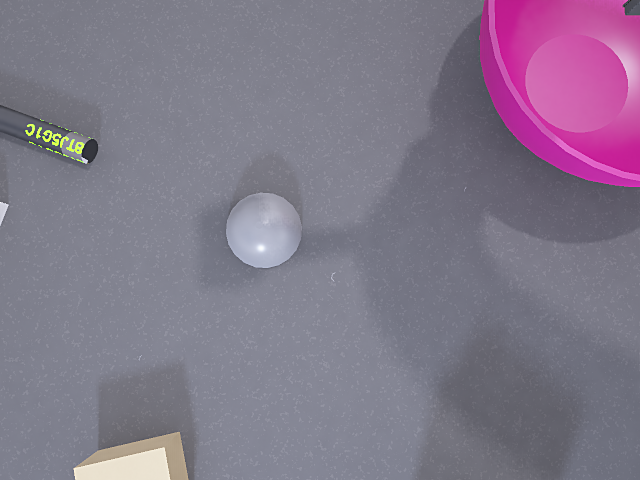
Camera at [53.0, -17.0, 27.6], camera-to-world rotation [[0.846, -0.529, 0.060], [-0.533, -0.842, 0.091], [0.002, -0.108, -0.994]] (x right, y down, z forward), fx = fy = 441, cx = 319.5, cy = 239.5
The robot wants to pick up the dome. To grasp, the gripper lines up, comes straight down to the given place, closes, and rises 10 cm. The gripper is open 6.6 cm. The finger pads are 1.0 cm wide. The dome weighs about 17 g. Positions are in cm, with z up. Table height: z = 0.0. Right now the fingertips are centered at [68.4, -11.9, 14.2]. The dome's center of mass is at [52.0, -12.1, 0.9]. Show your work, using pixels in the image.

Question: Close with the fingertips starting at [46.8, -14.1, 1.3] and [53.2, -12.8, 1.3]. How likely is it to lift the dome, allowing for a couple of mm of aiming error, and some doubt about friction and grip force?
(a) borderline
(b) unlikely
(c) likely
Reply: Open fingertips: [203, 304] and [284, 227]
Their height above the table: 1.3 cm
Way in: a finger hits the dome at [278, 219].
Answer: b
